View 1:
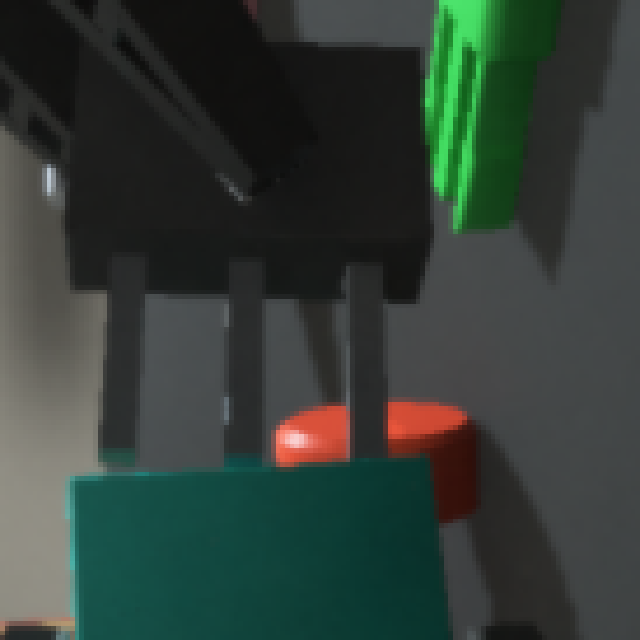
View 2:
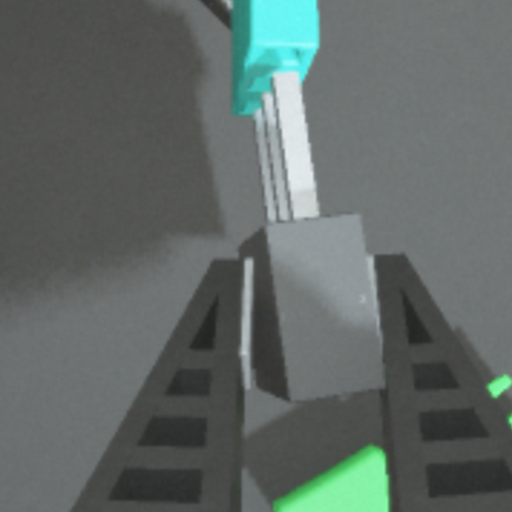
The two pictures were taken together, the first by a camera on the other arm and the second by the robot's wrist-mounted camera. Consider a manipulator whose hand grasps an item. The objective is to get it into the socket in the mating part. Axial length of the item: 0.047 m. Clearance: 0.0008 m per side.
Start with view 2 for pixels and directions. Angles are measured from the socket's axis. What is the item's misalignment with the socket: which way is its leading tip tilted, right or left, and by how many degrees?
Left, 7 degrees
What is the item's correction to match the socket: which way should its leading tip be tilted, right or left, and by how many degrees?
Right, 7 degrees
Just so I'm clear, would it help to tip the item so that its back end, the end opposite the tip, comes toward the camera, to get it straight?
Yes
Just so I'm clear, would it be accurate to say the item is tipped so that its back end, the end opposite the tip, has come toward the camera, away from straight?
No
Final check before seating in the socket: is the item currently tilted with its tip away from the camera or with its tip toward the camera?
It is tilted with its tip 7° toward the camera.
